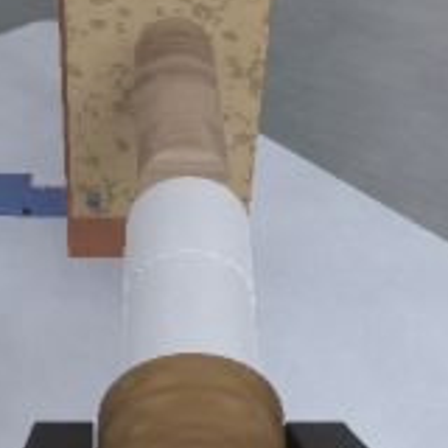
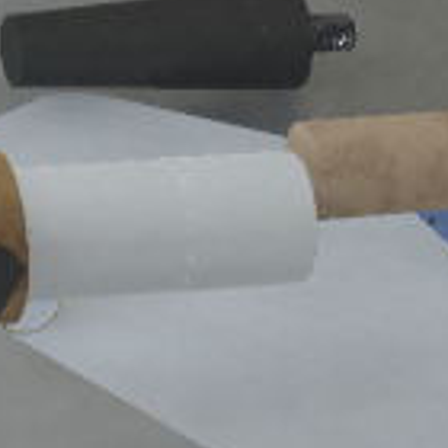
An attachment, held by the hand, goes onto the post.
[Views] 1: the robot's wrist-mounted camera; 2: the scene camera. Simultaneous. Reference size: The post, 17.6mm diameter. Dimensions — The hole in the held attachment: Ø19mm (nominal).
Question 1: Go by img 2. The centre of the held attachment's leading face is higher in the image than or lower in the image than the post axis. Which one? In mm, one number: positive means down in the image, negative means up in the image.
7.9
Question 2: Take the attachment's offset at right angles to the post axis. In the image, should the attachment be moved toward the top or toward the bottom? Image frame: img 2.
Top
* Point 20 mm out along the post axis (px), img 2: (195, 180)
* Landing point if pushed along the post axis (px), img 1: (186, 223)
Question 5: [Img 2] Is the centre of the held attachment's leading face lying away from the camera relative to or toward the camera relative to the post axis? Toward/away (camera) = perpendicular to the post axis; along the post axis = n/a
Away
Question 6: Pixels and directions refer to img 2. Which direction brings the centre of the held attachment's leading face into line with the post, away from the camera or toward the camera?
Toward
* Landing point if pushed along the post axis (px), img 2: (303, 216)
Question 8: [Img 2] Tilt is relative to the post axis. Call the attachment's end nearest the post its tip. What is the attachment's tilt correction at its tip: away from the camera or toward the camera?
The tip needs 1.9° away from the camera.
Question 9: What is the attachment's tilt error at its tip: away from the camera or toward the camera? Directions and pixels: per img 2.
The tip is off by 1.9° toward the camera.
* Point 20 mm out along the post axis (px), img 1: (189, 252)
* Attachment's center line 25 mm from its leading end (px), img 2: (158, 227)
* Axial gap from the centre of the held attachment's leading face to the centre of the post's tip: 1.6 mm
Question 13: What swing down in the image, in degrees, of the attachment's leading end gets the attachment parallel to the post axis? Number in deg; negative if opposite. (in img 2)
-0.9
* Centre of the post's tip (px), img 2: (303, 171)
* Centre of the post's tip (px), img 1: (184, 187)
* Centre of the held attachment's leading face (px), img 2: (295, 217)
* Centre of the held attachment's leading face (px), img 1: (187, 228)
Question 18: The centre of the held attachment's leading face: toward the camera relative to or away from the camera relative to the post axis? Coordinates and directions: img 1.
Away
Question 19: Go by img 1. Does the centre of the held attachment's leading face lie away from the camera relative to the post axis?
Yes
